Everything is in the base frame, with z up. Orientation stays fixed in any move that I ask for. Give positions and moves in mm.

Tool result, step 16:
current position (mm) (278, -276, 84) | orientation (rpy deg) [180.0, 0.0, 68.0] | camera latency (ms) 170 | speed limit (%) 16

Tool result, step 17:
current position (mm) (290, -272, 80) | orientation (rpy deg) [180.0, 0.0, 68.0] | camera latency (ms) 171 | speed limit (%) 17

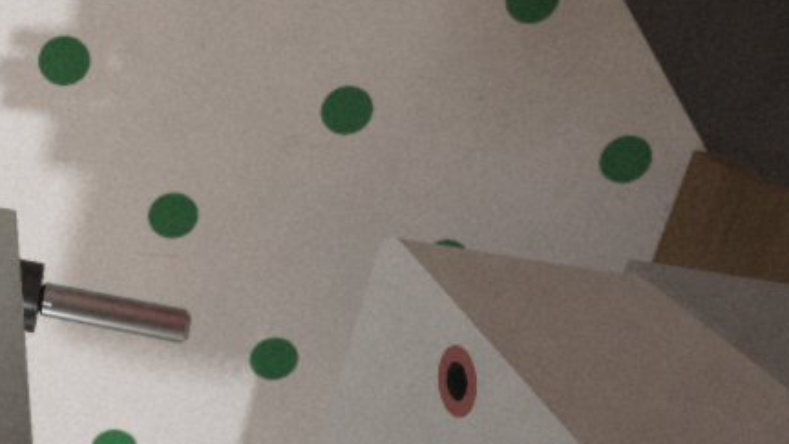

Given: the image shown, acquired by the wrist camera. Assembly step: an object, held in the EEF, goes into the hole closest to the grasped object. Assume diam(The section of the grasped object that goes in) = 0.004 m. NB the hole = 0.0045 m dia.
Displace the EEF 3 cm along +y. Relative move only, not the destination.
(0, 30, 0)
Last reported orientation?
[180.0, 0.0, 68.0]
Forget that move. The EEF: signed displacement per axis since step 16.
(12, 4, -4)
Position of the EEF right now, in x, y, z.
(290, -272, 80)
